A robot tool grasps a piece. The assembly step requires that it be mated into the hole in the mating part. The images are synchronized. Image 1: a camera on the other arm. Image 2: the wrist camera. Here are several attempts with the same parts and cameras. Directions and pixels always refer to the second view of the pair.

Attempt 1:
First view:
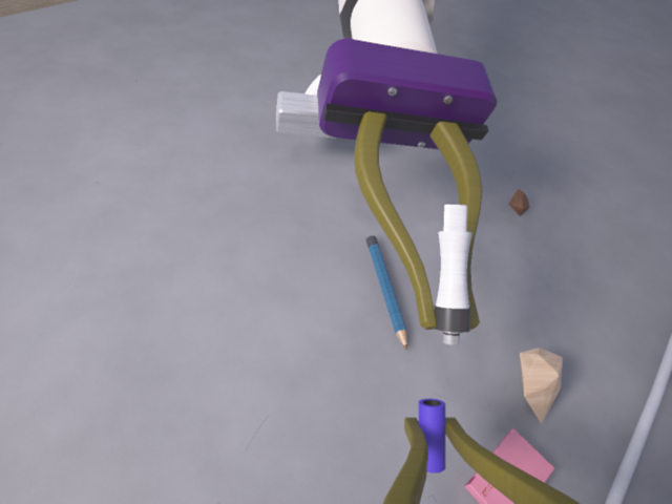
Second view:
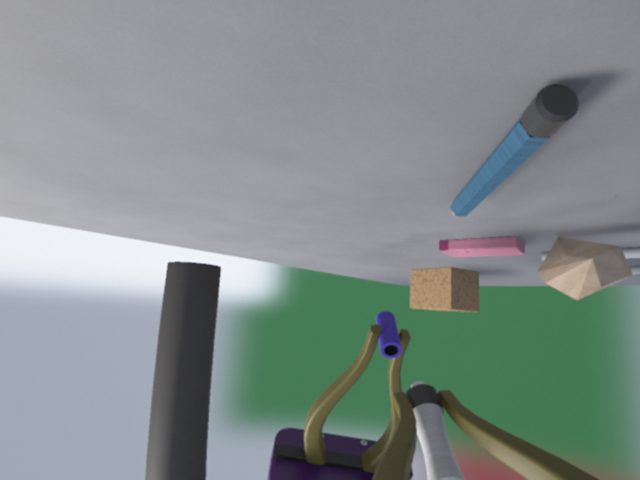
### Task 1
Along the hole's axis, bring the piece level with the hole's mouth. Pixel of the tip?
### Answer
(409, 349)

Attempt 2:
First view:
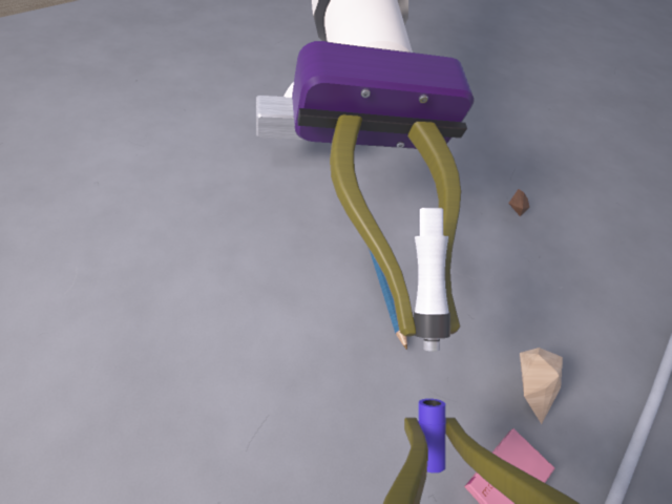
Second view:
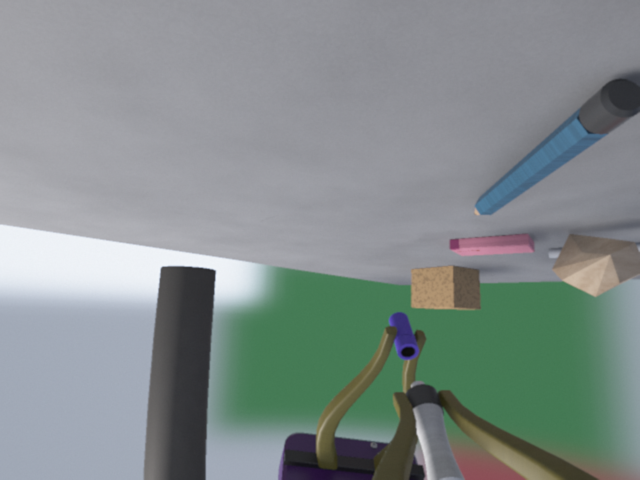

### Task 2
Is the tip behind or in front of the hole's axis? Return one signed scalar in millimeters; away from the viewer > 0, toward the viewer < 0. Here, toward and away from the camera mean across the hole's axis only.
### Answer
0

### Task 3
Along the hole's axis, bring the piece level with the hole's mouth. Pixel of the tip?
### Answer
(408, 351)

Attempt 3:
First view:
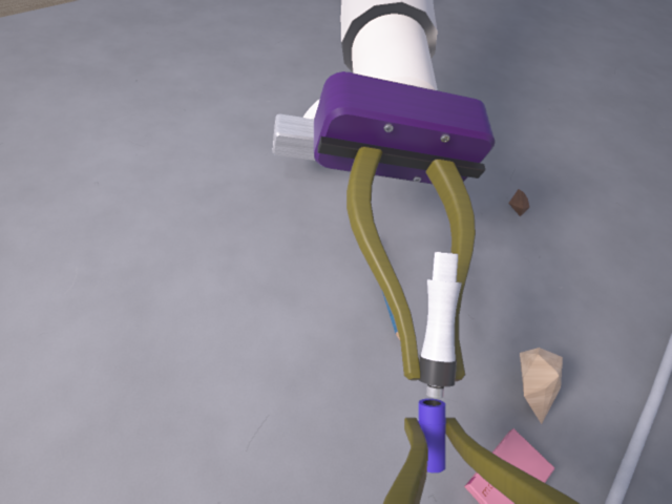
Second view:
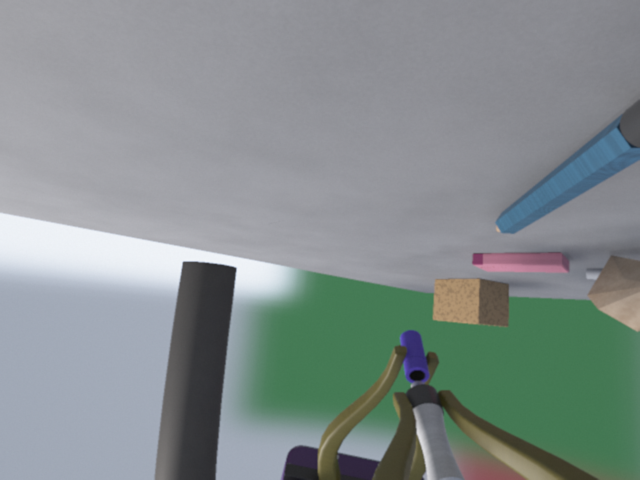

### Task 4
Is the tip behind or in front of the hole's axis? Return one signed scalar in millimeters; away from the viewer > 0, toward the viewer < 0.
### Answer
3

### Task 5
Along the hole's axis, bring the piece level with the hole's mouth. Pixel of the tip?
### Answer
(416, 379)

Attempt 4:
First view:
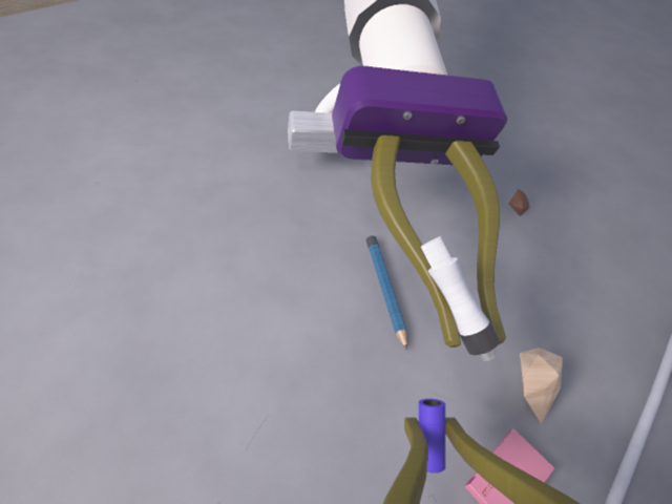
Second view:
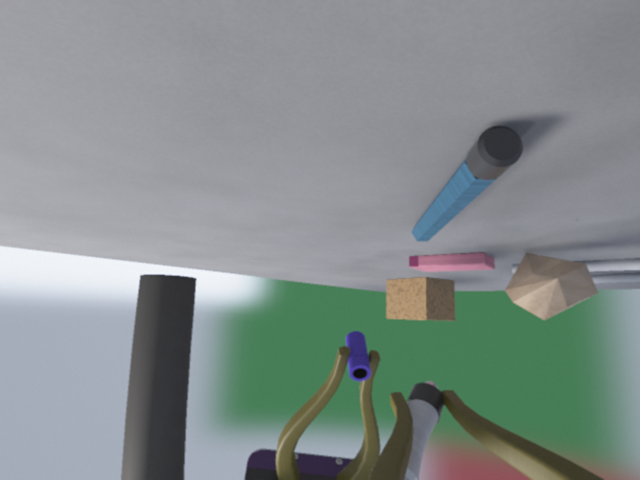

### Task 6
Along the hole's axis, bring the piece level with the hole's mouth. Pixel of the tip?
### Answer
(422, 361)
